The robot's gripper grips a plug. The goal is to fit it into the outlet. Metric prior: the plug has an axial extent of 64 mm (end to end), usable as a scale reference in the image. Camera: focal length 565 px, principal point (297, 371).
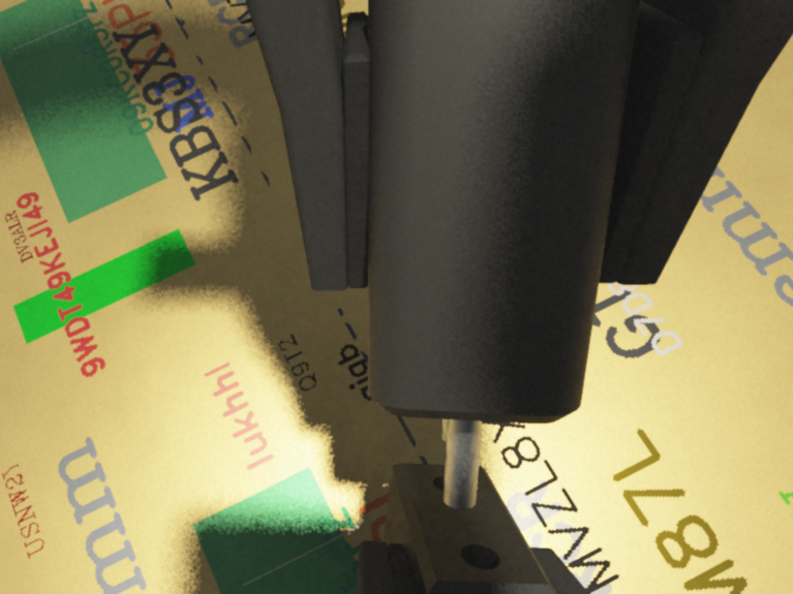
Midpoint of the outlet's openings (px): (462, 516)
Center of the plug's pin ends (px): (456, 468)
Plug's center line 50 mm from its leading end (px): (479, 115)
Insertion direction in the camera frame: [-0.03, 0.94, 0.35]
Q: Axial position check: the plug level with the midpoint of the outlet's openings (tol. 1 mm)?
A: No
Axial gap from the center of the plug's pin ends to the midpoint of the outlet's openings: 7.7 mm
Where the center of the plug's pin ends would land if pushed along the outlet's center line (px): (450, 511)
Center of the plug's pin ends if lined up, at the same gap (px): (469, 474)
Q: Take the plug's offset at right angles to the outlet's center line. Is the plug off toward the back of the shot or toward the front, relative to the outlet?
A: Toward the back
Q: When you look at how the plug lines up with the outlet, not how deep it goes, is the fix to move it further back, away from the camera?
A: No
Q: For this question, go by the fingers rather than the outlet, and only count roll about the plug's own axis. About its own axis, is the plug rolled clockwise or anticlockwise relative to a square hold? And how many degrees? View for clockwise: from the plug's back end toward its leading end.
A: Clockwise, 7°
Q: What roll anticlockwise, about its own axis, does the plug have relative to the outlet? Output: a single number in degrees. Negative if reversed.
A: -12
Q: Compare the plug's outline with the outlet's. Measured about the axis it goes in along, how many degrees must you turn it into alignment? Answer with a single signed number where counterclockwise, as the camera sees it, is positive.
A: +12 degrees
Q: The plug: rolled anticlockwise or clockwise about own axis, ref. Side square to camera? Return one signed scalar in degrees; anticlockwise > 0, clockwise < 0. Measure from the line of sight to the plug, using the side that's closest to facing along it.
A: 4
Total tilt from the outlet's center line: 4°
